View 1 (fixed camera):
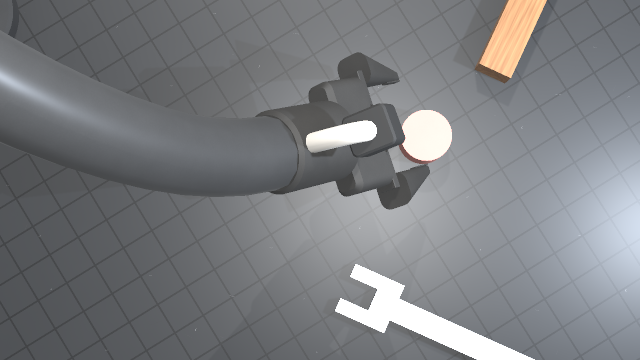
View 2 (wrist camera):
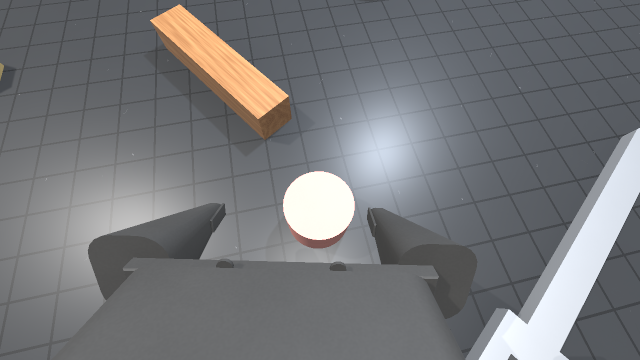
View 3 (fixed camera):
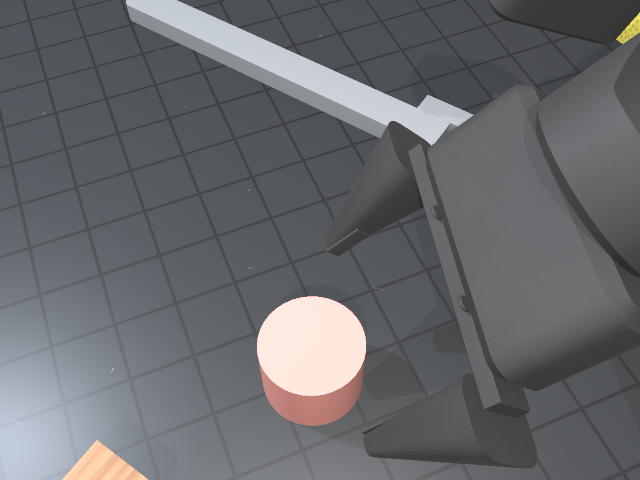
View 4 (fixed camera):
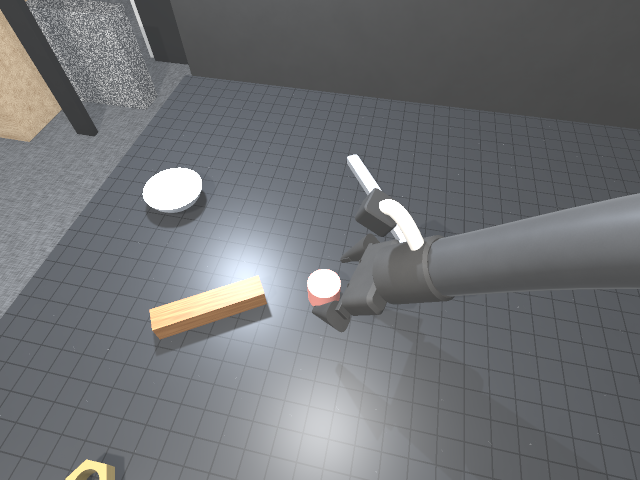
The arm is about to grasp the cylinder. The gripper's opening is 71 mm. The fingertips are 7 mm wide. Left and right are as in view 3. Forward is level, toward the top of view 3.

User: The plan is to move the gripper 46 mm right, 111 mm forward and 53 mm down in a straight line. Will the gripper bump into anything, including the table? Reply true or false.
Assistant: true
